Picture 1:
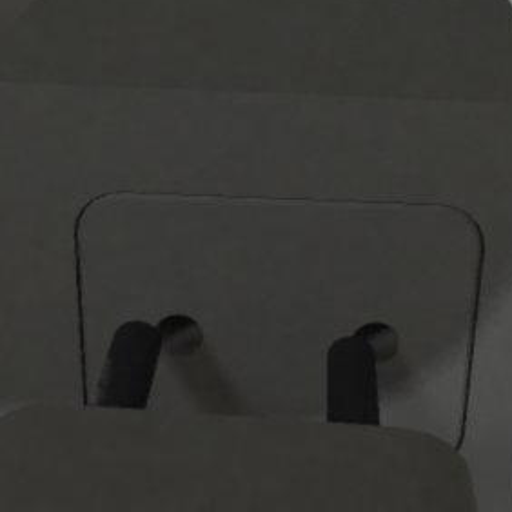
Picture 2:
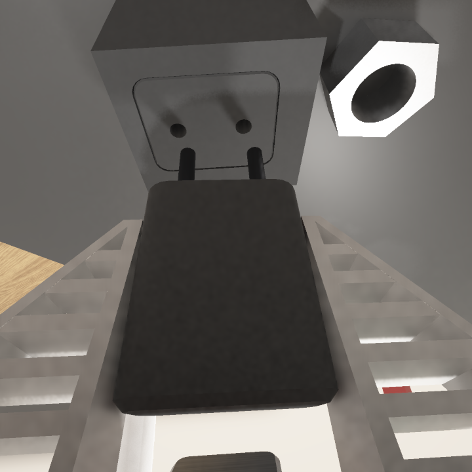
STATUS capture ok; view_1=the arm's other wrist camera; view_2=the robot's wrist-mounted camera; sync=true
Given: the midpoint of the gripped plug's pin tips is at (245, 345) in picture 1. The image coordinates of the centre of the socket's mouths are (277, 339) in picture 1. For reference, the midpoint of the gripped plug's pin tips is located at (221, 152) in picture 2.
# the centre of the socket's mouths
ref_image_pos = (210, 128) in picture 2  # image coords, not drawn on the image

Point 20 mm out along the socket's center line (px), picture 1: (261, 492)
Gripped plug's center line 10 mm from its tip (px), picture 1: (235, 421)
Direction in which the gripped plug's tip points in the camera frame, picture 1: [-0.01, -0.35, 0.93]
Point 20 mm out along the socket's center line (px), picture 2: (211, 177)
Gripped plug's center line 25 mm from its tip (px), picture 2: (223, 221)
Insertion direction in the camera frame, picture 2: [-0.06, -0.82, 0.56]
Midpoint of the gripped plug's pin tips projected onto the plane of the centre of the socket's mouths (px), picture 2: (220, 138)
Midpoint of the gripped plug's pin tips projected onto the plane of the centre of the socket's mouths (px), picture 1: (251, 306)
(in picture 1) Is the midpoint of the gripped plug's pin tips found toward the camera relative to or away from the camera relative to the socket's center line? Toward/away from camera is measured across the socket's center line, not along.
Toward
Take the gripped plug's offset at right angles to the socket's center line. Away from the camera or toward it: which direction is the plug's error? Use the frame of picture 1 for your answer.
Toward the camera.
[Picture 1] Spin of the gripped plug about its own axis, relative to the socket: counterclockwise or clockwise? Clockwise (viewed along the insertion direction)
Clockwise
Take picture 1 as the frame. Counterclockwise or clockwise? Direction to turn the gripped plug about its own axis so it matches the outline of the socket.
Counterclockwise
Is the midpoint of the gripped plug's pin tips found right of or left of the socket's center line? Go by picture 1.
Left
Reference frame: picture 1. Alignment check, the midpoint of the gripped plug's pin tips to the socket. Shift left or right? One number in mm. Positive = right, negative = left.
3
